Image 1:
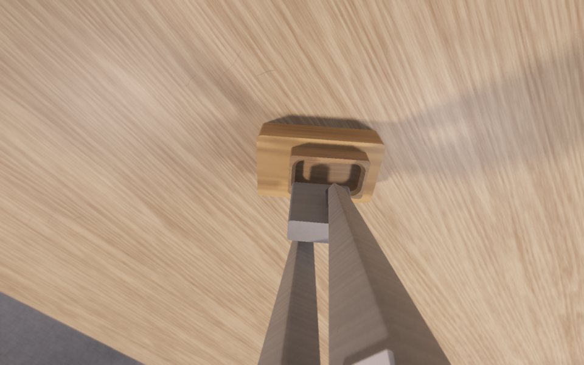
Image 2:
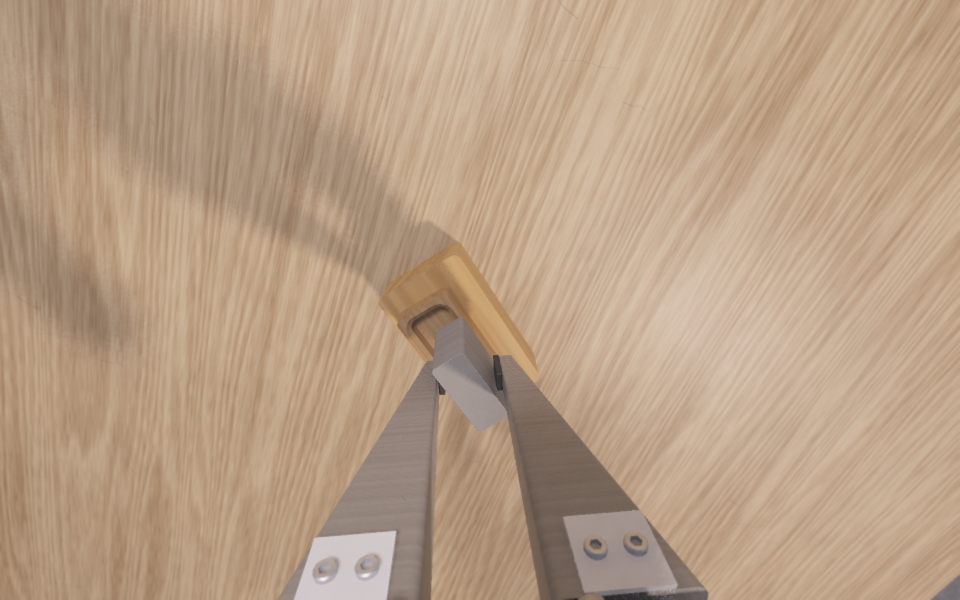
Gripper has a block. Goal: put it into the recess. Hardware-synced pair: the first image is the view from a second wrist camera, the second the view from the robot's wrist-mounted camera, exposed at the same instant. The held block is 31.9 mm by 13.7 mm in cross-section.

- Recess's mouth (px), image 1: [327, 178]
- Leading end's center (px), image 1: [319, 193]
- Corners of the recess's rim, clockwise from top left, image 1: [296, 161], [363, 166], [356, 194], [293, 189]
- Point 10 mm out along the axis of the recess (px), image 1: [328, 188]
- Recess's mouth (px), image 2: [449, 348]
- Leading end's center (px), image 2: [468, 352]
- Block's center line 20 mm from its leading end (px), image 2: [470, 378]
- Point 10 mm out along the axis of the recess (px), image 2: [447, 360]
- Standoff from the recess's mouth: 4.9 mm
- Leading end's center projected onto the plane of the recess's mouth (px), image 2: [468, 346]
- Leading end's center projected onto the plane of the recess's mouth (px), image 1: [319, 188]

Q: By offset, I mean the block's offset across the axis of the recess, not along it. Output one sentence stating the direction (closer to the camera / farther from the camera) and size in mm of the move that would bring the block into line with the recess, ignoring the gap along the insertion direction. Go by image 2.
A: Move it 1.5 mm farther from the camera.

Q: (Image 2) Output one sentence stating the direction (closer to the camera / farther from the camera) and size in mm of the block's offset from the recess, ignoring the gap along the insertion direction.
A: The block is 1.5 mm closer to the camera.

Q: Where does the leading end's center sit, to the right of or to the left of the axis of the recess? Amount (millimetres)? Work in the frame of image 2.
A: 8.4 mm right

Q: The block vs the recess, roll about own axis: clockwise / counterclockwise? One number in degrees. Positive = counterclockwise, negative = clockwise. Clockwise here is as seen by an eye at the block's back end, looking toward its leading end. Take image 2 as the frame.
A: 0

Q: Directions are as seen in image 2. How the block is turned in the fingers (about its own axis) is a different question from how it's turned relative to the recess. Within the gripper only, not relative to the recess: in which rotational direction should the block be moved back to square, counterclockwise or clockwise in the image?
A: Clockwise

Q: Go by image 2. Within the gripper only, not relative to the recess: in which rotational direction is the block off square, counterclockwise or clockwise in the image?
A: Counterclockwise

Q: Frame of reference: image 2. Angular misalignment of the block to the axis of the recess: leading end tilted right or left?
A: Left
